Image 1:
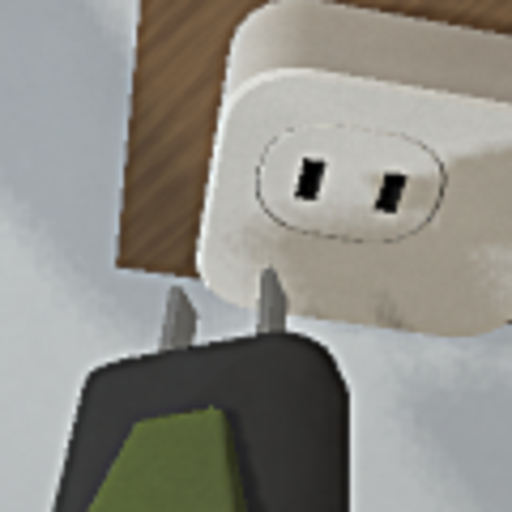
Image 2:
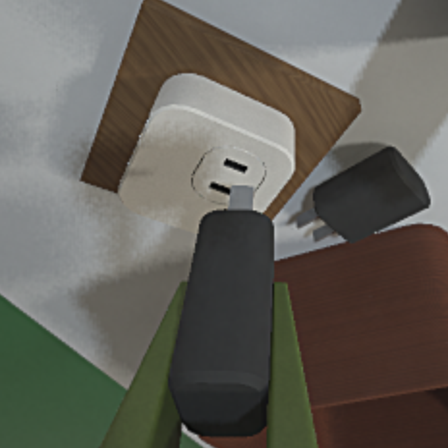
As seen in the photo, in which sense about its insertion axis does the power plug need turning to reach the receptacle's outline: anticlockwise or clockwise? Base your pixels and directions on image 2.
clockwise
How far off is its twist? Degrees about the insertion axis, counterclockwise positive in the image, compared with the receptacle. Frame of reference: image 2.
+28
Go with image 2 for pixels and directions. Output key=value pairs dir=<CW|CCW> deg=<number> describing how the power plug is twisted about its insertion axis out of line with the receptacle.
dir=CCW deg=28
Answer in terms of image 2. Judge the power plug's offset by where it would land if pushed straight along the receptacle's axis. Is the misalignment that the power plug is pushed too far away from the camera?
No
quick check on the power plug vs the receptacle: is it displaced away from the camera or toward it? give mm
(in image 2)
toward the camera, 15.6 mm
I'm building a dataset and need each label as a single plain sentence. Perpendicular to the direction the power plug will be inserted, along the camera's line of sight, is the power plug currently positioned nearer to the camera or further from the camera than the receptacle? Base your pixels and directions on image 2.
It is positioned nearer to the camera.
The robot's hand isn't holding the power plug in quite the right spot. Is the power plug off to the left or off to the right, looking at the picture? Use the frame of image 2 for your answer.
It's off to the right.
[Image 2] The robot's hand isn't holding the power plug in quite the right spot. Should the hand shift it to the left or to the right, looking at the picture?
It should shift it to the left.
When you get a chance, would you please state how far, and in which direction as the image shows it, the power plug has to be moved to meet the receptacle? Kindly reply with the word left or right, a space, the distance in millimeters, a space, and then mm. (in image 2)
left 6.0 mm
